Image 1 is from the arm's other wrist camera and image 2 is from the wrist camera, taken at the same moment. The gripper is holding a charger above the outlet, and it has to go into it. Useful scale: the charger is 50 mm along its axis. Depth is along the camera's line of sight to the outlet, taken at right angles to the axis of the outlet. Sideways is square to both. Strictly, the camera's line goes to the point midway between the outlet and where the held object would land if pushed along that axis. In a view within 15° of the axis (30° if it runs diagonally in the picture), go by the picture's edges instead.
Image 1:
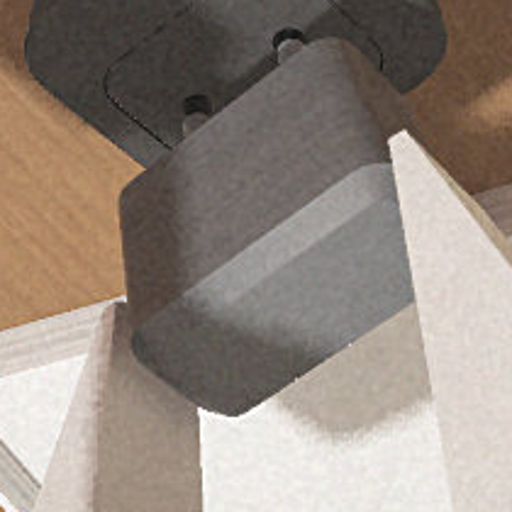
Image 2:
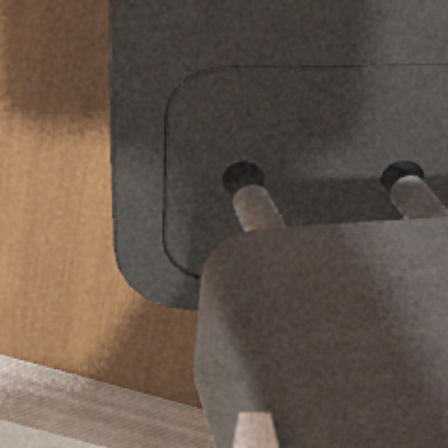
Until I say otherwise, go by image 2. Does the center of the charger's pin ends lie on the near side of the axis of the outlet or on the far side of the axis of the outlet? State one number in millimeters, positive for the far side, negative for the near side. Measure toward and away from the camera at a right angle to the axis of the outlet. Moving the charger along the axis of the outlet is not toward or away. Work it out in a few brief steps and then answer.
Image 2: tip at (328, 193), outlet at (322, 179)
Image 1: tip at (242, 86), outlet at (242, 74)
Let g be the gap along the axis, d the offset away from image 2's camera, and s the offset to the right in image 2
s ≈ 0.0 mm
In image 2 it looks 1.8 mm out along the axis: 0.59 g + 0.8 d = 1.8
In image 1 it looks 0.0 mm across the axis (right is positive): 0.88 d + 0.48 s = 0.0
Solving: g = 3.1 mm, d = 0.0 mm
So: 0.0

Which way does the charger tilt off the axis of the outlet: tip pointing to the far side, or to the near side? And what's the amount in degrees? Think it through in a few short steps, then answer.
If it were straight, the charger would be seen about 37° from end-on
It's seen about 41° from end-on
Its tail end leans 41 - 37 = 4° to the far side, so its tip points to the near side
So: 4° to the near side

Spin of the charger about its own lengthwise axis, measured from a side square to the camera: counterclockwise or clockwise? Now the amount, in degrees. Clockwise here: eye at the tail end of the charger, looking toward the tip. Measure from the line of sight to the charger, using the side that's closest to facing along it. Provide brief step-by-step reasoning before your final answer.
Across its tip, its midline runs from (232, 199) to (422, 187)
Square to the camera, that would run from (243, 243) to (415, 142)
So it's rolled about 34° clockwise
So: 34° clockwise

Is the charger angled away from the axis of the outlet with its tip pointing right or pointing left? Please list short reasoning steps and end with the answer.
Tip at (328, 193)
20 mm back along its center line: (407, 313)
If it were straight, that would be at (378, 314)
The difference has a component of 27.0 px right
At about 10.58 px/mm, that's 27.0 / 10.58 = 2.6 mm
Its tail end leans asin(2.6 / 20) = 7° that way, so its tip points left
So: left

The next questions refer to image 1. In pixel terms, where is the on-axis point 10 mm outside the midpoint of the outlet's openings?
(244, 115)

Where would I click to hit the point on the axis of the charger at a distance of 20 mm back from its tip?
(263, 164)

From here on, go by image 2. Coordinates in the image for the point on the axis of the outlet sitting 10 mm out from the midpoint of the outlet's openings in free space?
(343, 230)

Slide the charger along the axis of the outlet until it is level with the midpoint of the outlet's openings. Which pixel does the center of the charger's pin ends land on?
(322, 178)

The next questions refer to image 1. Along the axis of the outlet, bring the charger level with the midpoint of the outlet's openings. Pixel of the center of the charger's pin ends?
(241, 74)
